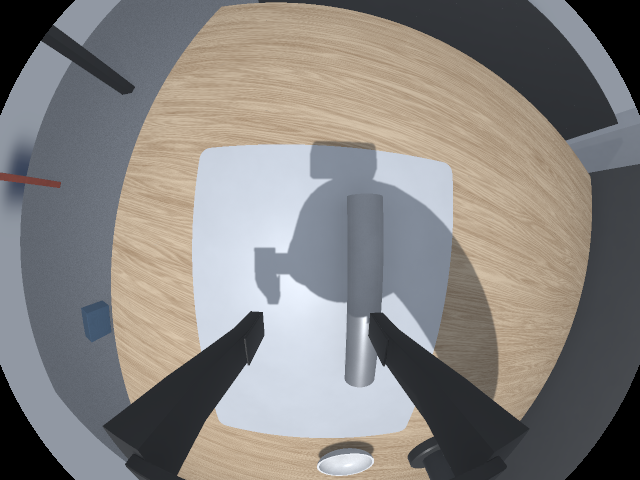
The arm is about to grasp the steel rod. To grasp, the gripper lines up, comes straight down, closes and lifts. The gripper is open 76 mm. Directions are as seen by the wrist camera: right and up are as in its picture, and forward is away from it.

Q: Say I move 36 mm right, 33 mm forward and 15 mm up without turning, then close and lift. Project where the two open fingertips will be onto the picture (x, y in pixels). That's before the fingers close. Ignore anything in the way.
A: [315, 294] and [400, 292]

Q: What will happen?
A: It's held firmly, and lifts cleanly.

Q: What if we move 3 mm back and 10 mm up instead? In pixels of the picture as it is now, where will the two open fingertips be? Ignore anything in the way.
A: [262, 312] and [370, 313]

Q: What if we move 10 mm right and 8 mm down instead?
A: [277, 334] and [381, 333]

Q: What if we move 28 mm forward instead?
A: [272, 311] and [361, 312]

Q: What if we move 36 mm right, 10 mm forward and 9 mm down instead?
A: [314, 331] and [408, 326]

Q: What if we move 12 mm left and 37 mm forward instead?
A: [260, 307] and [346, 309]
